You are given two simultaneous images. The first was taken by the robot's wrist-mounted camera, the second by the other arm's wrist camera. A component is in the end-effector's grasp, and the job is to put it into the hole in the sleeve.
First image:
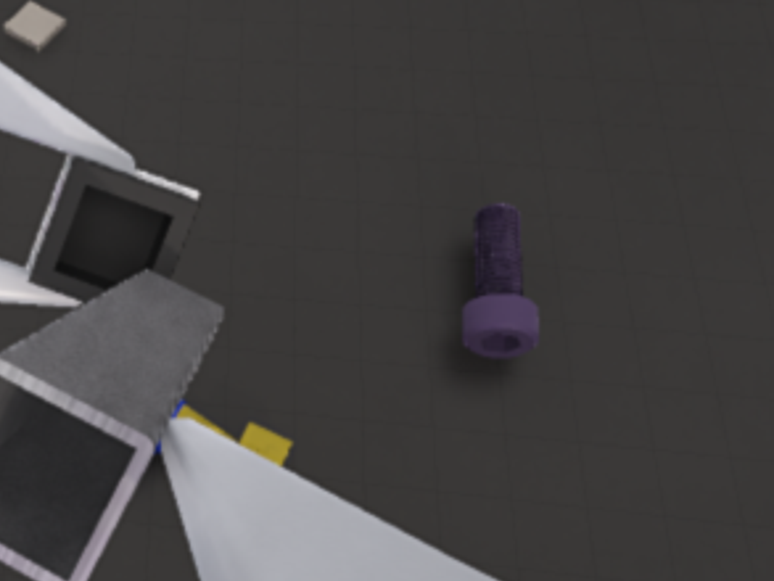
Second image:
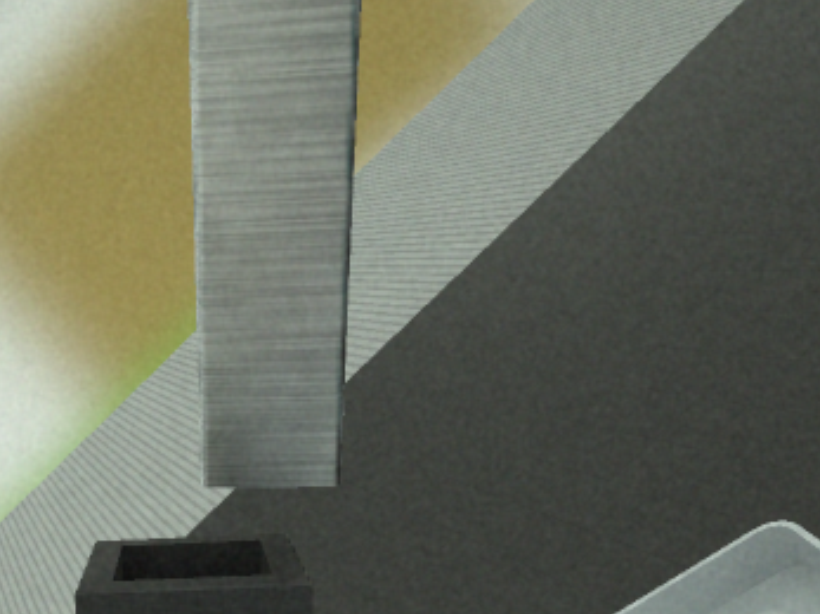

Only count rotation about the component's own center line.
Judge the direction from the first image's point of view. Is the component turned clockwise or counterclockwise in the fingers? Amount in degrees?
clockwise, 27 degrees
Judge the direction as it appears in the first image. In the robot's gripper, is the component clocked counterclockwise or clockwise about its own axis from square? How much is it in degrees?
clockwise, 27 degrees
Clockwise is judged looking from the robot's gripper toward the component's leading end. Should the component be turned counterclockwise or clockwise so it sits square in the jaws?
counterclockwise
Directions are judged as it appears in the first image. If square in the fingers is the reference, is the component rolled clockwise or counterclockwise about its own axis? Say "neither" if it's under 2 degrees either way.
clockwise
